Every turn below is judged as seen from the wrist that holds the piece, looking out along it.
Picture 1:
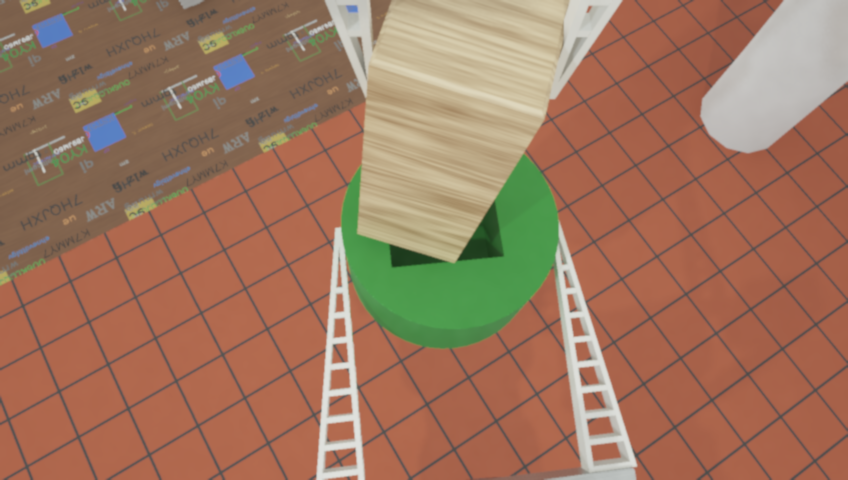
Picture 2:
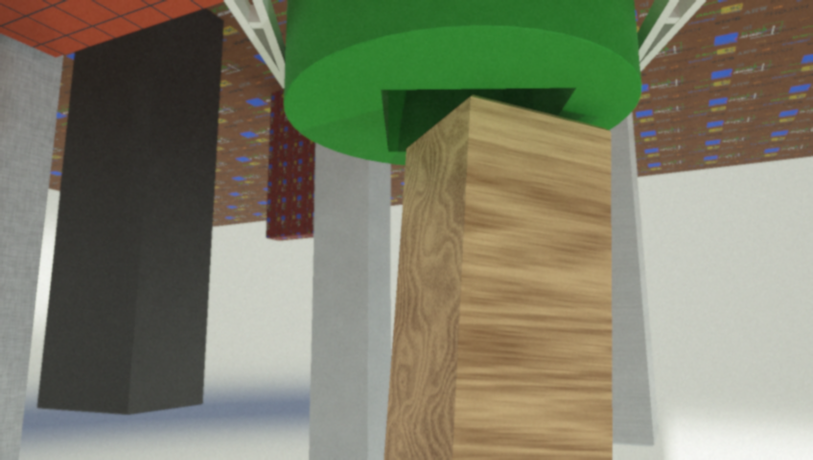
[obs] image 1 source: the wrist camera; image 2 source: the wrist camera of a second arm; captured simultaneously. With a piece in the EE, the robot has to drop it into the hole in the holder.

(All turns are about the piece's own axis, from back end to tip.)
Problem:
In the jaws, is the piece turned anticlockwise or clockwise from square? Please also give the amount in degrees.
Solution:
Clockwise, 16°
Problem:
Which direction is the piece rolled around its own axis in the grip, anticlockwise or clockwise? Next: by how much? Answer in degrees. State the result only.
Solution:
Clockwise, 16°
